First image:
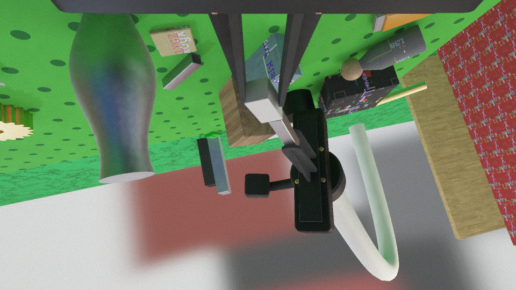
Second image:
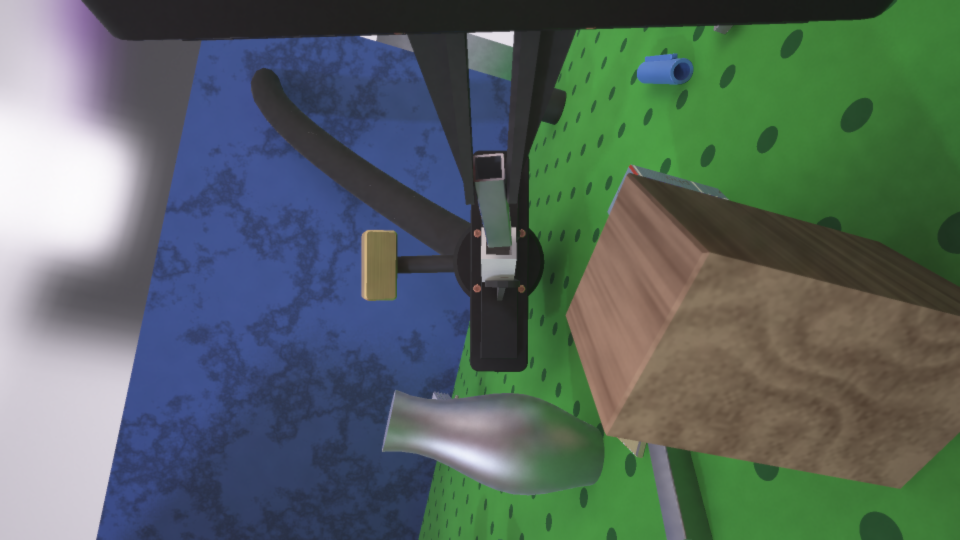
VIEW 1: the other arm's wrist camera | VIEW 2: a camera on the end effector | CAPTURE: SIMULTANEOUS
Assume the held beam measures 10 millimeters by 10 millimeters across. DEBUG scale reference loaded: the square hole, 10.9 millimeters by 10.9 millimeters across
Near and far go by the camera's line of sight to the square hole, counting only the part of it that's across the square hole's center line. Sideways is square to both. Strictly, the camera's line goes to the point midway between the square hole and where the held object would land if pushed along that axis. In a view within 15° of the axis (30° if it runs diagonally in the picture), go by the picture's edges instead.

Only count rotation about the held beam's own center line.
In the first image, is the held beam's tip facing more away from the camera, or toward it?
Toward
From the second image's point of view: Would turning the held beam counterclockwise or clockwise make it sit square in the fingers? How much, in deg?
0.0°
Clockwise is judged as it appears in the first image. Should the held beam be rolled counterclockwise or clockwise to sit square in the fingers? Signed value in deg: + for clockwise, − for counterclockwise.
0.0
